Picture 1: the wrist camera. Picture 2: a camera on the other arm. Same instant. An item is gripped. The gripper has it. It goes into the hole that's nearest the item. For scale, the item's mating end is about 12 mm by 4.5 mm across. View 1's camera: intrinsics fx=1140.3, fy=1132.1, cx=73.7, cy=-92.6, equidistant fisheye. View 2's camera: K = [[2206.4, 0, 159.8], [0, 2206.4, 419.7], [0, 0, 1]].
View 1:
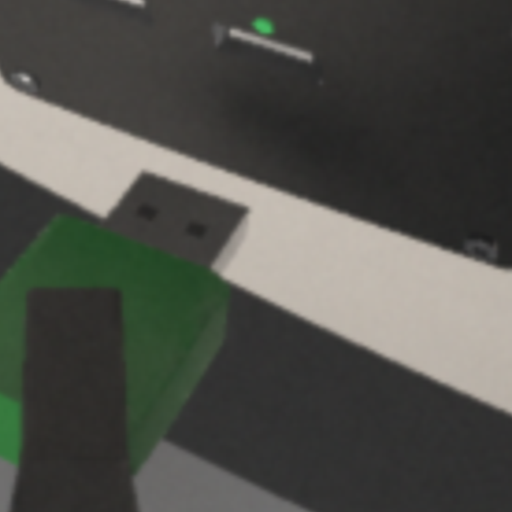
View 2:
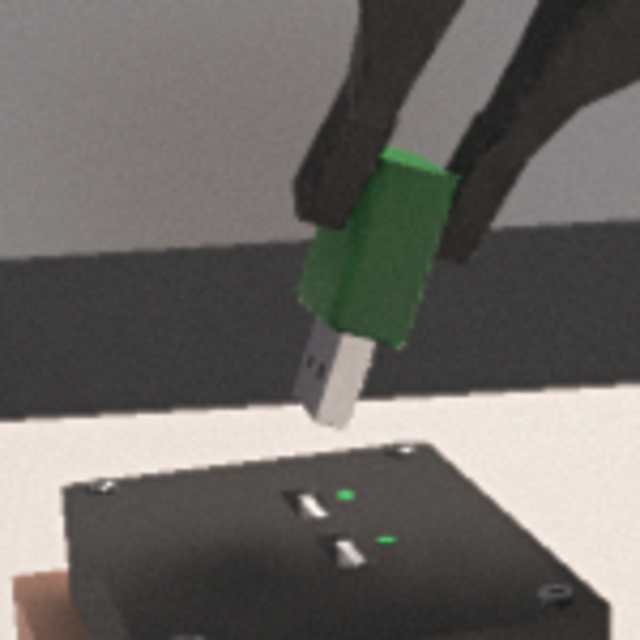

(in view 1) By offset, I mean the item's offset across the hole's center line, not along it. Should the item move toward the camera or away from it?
toward
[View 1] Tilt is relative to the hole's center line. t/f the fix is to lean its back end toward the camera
false
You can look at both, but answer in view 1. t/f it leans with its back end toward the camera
true
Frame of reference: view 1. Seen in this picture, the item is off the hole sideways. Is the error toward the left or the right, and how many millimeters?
Toward the right, 1 mm
